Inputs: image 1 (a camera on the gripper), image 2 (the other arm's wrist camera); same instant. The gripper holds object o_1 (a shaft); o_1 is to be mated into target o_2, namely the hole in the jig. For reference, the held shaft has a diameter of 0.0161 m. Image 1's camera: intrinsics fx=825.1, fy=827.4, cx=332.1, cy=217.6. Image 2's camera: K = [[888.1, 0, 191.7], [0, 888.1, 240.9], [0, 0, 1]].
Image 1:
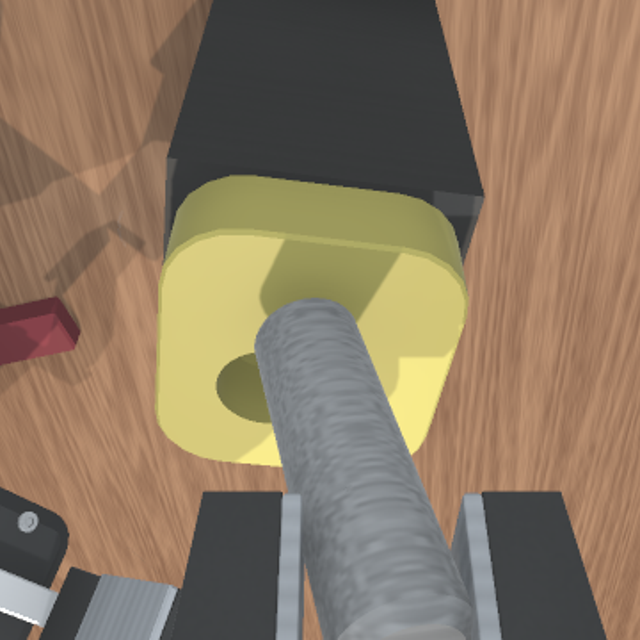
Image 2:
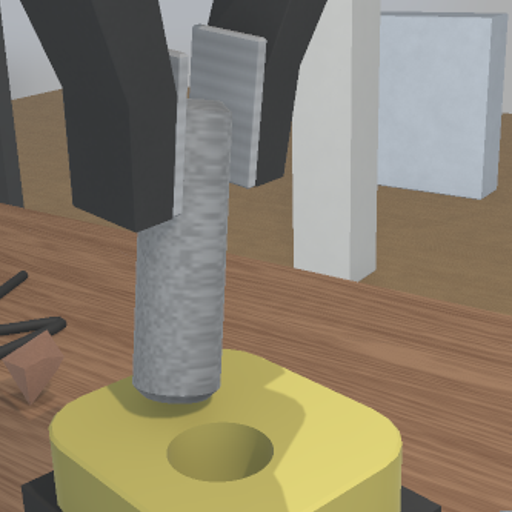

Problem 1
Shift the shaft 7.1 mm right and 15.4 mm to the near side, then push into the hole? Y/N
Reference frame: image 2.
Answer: No. Swing the shaft's back end 5° left and 13° to the near side, pivoting on its leading end. Then make that move, and push it straight in.

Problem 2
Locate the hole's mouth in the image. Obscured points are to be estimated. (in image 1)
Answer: x=269, y=388

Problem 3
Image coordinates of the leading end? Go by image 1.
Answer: x=304, y=332

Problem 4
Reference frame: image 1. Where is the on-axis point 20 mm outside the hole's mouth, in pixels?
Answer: x=261, y=491

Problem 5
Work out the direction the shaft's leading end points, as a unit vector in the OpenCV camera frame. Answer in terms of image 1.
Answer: [-0.23, -0.51, 0.83]

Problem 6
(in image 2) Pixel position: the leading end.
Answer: x=176, y=394

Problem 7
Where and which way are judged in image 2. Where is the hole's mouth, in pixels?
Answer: x=220, y=450

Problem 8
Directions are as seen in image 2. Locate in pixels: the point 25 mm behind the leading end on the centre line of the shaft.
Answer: x=181, y=258

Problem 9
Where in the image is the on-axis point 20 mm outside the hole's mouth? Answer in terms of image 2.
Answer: x=214, y=342

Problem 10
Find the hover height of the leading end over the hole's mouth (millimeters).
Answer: 2.6

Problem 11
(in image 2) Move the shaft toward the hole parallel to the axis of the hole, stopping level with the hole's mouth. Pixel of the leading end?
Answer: x=176, y=406

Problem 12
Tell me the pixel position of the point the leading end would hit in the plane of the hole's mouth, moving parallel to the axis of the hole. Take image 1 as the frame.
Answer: x=304, y=321

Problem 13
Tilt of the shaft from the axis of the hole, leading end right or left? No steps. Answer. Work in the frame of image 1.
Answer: left
